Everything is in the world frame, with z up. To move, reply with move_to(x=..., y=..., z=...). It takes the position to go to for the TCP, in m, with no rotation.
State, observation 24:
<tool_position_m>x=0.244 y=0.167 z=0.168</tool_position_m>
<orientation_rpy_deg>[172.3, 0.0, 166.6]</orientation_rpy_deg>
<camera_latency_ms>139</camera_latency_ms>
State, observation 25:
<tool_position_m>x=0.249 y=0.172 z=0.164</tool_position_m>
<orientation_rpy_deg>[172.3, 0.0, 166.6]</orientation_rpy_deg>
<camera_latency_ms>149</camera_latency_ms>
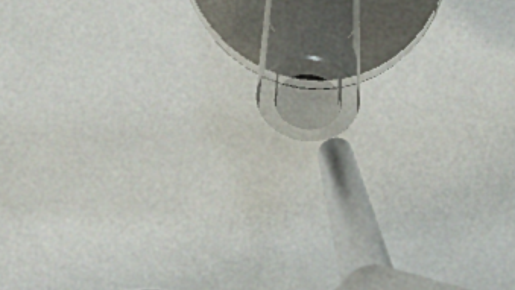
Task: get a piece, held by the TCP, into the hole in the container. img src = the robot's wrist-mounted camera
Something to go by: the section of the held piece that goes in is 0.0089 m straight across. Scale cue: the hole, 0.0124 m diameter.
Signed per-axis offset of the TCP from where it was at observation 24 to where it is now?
x=0.005 y=0.005 z=-0.004
